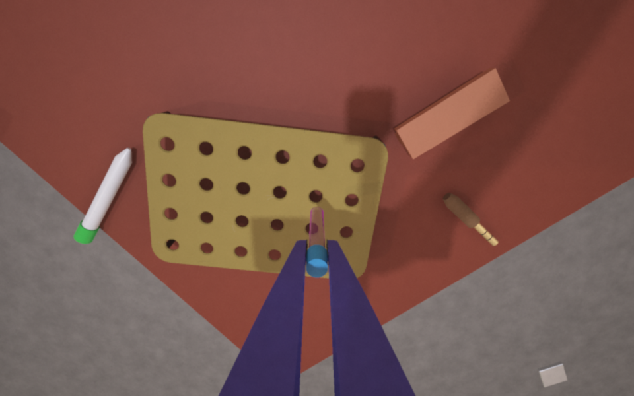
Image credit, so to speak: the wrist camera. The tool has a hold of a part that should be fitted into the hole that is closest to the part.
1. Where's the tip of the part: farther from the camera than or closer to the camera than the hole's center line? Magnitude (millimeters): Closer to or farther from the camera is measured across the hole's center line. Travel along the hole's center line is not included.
0 mm
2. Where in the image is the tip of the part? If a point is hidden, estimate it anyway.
(316,211)
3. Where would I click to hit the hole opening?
(315,196)
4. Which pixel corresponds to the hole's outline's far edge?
(315,203)
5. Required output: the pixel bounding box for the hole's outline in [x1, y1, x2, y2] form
[309, 190, 322, 203]
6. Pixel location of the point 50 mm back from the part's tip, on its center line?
(316,250)
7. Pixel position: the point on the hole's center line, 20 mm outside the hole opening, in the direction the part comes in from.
(315,207)
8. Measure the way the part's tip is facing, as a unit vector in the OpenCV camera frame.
[0.00, -0.37, 0.93]
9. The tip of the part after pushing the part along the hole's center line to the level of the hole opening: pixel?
(316,196)
